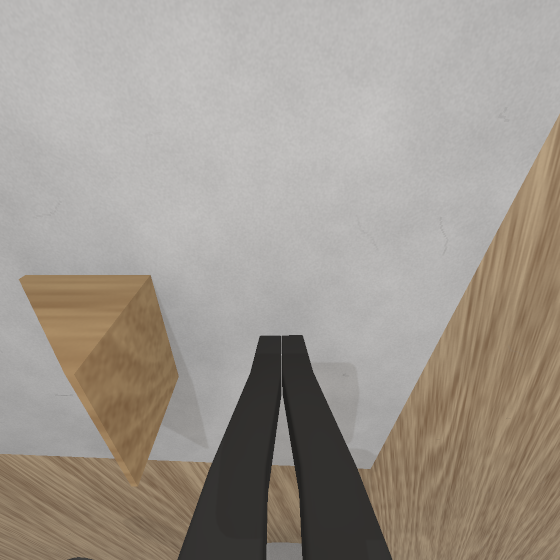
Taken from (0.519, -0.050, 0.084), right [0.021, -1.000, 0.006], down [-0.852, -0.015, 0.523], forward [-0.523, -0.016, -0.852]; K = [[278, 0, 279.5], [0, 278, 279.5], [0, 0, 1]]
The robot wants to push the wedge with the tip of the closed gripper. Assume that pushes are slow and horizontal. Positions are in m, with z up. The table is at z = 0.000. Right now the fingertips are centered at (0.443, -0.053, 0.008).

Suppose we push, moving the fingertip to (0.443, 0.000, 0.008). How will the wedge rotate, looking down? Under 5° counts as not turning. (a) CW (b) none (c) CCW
b

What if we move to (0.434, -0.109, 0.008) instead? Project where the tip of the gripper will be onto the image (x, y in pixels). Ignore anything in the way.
(424, 364)

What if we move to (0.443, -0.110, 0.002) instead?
(426, 337)
